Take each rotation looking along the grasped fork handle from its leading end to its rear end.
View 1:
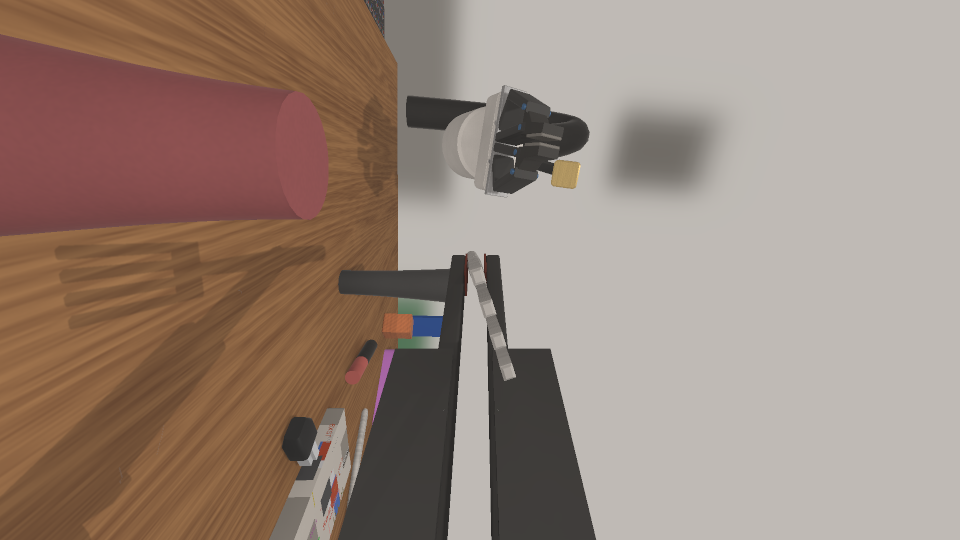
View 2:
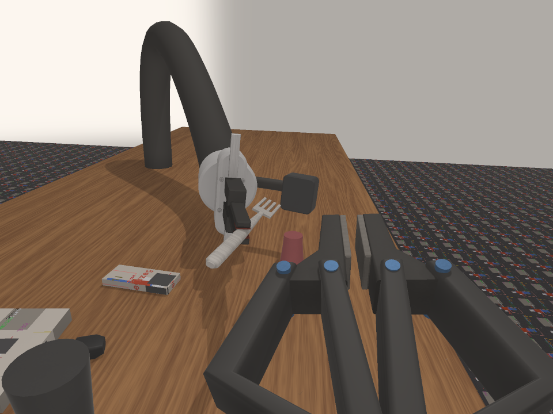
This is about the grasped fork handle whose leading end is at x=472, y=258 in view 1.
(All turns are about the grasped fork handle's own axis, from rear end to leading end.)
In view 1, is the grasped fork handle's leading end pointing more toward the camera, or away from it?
away
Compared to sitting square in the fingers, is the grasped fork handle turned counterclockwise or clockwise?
clockwise
